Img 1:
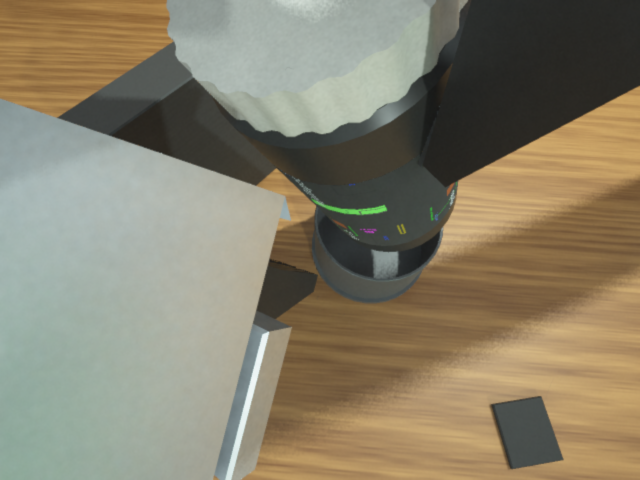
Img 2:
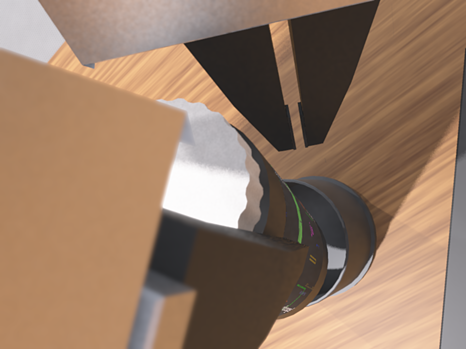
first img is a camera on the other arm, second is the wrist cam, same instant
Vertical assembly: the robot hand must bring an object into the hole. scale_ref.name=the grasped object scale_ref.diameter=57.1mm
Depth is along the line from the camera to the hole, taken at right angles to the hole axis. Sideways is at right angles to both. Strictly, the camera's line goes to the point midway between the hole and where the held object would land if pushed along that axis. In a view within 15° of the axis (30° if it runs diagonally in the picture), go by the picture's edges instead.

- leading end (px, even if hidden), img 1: [391, 193]
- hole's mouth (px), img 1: [378, 218]
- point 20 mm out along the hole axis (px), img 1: [385, 199]
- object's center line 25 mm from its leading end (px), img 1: [383, 171]
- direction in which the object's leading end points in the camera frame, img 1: [0.32, 0.23, 0.92]
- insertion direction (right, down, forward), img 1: [-0.01, 0.37, 0.93]
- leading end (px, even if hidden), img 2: [269, 258]
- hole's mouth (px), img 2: [285, 243]
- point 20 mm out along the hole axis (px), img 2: [267, 247]
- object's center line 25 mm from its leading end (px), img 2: [253, 249]
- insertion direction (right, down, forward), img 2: [0.52, 0.02, 0.85]
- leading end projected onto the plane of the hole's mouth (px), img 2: [286, 253]
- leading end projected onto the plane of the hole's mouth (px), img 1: [384, 211]

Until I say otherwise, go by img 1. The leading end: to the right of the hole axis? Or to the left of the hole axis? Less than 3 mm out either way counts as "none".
none

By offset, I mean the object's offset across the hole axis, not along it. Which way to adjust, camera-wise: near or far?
Near.

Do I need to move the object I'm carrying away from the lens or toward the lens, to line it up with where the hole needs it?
I need to move it toward the lens.

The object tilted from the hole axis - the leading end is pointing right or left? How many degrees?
right, 14.7 degrees

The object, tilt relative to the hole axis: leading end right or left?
right

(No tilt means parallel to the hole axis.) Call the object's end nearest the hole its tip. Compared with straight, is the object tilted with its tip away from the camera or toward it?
It's tilted with its tip away from the camera.

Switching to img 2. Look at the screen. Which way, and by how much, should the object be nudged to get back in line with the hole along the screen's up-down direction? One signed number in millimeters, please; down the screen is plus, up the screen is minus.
-5 mm

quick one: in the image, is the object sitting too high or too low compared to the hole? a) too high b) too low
b
